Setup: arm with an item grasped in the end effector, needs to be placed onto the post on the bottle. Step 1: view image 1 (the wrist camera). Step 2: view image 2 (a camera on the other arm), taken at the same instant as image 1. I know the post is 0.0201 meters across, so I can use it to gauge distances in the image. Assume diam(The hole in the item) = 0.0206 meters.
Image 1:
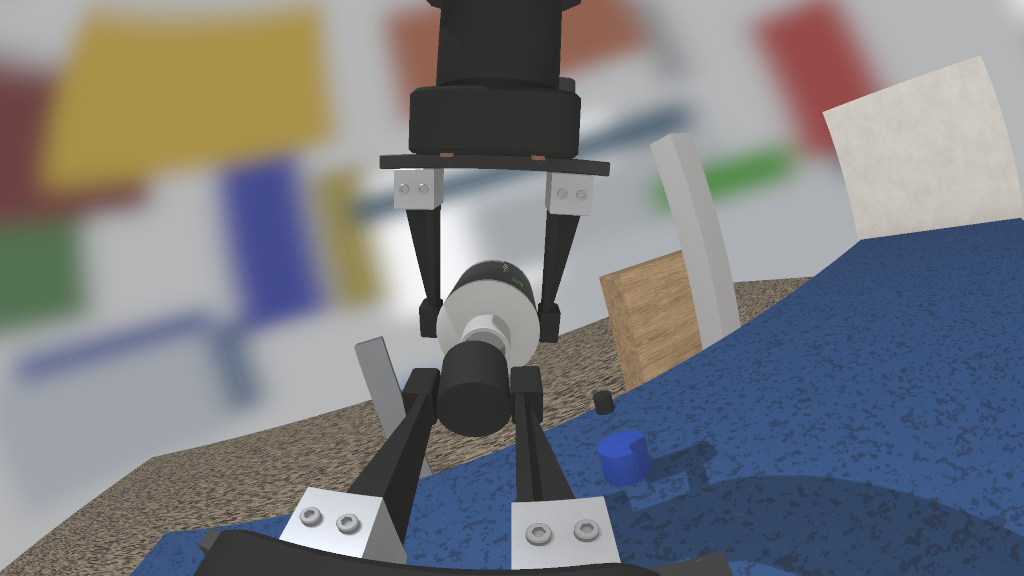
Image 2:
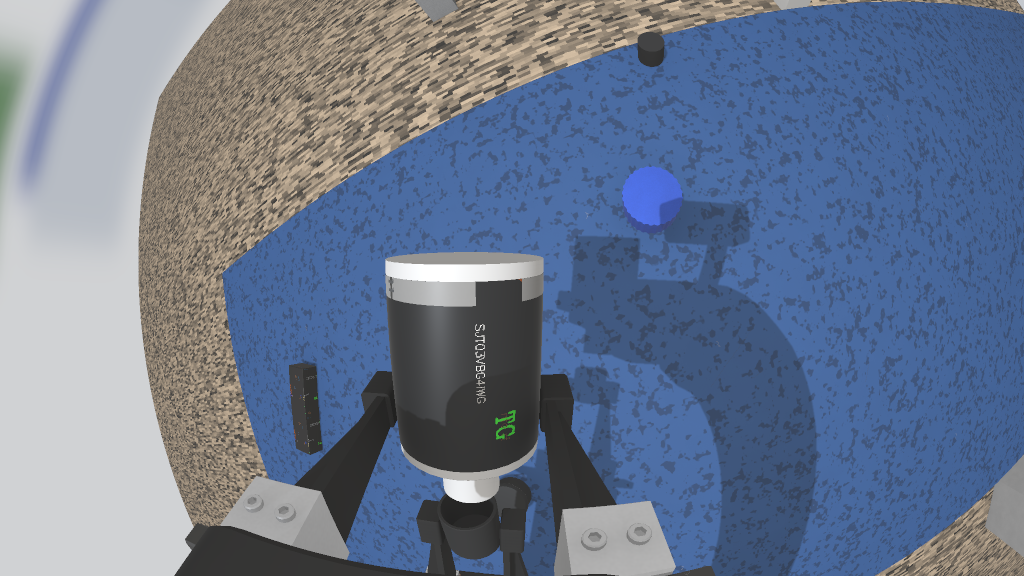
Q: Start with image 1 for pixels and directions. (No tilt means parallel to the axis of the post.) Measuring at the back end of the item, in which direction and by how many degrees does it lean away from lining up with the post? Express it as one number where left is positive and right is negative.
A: -6°
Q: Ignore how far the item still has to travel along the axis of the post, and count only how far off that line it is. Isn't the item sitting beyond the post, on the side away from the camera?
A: Yes
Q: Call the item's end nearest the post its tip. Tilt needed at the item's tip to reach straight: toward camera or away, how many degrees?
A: Away, 9°
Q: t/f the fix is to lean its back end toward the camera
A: true
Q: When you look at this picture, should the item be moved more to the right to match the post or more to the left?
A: right
